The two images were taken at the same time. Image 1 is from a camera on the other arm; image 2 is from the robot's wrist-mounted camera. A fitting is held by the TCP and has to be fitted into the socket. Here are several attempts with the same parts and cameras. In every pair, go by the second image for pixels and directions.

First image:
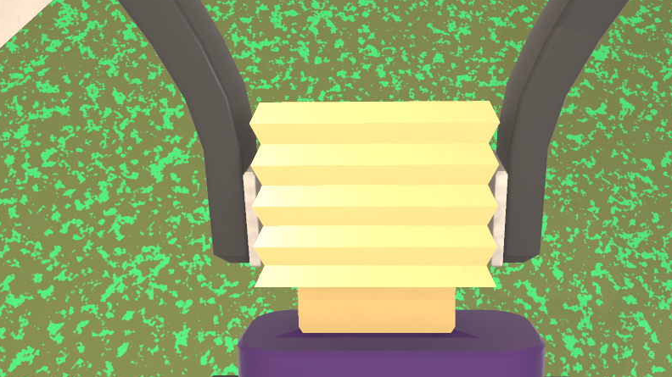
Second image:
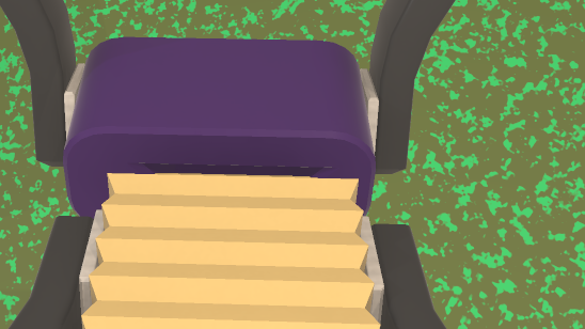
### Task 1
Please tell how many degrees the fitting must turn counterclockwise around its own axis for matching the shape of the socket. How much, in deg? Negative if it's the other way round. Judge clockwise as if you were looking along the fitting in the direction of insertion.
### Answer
0
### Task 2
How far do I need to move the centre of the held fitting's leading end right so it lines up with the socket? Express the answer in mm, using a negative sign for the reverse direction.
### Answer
0.0
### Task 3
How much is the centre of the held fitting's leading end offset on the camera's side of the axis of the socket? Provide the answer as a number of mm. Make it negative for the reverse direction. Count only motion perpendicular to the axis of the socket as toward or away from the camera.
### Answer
0.0
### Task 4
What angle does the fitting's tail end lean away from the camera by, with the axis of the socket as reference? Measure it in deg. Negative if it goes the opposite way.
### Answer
0

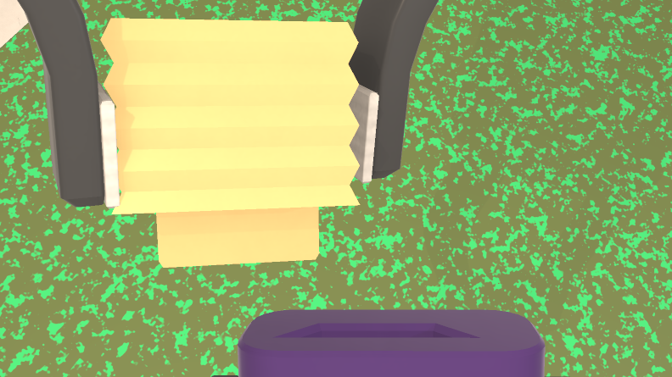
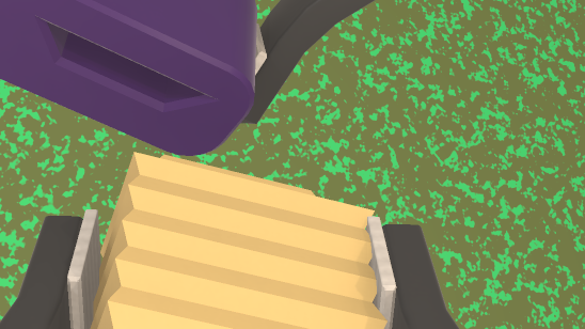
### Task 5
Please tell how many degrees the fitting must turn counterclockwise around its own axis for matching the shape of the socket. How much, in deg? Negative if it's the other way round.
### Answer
-13
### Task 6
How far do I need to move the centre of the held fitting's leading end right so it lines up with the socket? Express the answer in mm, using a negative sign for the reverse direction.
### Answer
-19.7
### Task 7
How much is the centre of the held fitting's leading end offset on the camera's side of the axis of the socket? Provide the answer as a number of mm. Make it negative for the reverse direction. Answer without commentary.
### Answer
-8.3
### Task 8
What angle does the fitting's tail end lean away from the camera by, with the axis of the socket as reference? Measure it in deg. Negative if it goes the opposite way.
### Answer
0

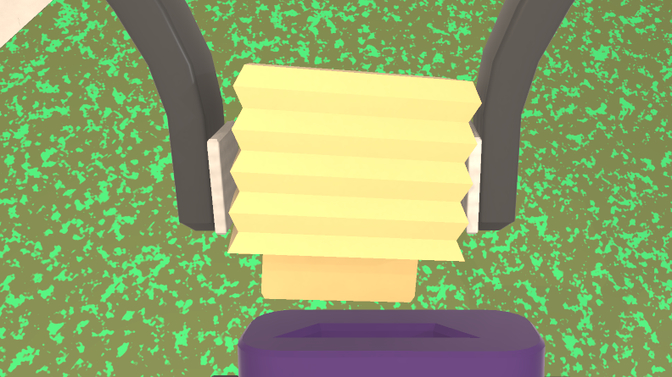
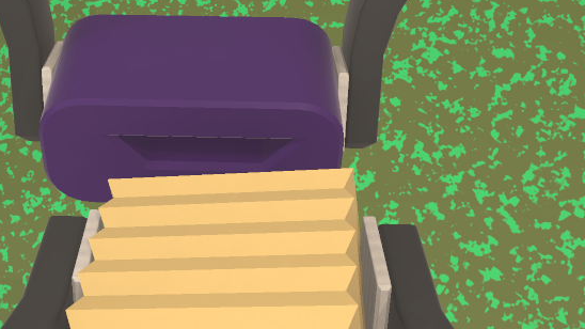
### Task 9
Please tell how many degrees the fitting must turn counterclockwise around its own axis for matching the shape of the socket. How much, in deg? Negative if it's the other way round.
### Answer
-9
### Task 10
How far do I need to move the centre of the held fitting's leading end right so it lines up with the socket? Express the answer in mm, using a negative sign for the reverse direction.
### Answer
-6.4
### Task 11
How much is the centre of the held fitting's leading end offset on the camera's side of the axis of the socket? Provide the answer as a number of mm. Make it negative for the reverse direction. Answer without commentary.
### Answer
-2.0
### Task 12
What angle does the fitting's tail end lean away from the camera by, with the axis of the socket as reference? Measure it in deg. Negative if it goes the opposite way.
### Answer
-3

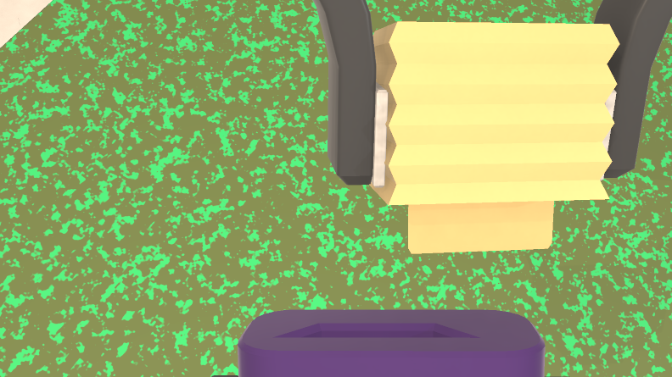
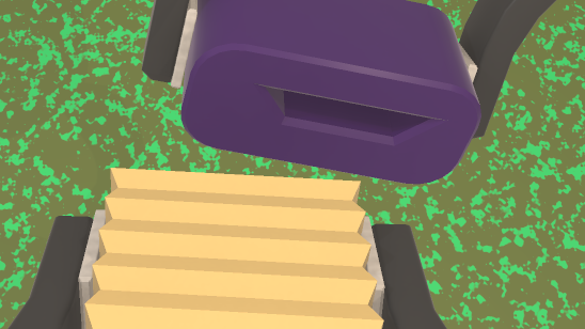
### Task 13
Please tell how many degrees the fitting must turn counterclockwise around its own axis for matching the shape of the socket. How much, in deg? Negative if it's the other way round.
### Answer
-10
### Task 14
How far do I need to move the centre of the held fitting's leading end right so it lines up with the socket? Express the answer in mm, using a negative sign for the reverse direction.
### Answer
18.2
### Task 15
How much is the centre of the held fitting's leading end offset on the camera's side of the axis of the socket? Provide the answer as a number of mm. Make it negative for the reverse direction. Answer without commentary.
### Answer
-2.1
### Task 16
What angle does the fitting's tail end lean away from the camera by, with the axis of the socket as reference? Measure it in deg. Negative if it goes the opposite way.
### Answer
-2
